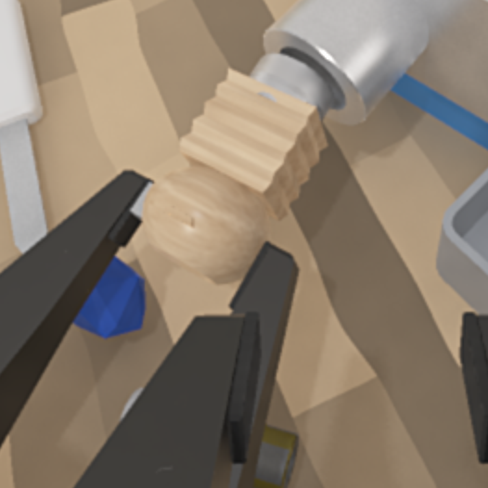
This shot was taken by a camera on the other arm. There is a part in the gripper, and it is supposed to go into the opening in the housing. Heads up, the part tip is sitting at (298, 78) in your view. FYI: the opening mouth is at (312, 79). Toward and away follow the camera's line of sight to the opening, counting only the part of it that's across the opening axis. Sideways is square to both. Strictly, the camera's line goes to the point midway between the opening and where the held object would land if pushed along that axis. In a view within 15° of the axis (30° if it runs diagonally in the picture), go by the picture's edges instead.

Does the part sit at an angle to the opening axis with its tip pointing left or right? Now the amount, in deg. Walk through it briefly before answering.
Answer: Tip at (298, 78)
50 mm back along its center line: (204, 230)
If it were straight, that would be at (175, 208)
The difference has a component of 35.4 px right
At about 3.82 px/mm, that's 35.4 / 3.82 = 9.3 mm
Its rear end leans asin(9.3 / 50) = 11° that way, so its tip points left
=> left, 11 degrees
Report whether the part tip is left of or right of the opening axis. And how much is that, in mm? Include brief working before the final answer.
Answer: Tip at (298, 78), opening at (312, 79)
Gap along the axis ≈ 2.3 mm
Pushed straight in, it lands at (303, 72)
Its miss has a component of 10.6 px left
Scale that way ≈ 3.4 px/mm
Offset = 10.6 / 3.4 = 3.1 mm
=> left, 3.1 mm
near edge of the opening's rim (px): (324, 66)
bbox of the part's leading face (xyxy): [264, 53, 333, 101]
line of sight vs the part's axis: 69 degrees
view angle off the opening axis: 68 degrees
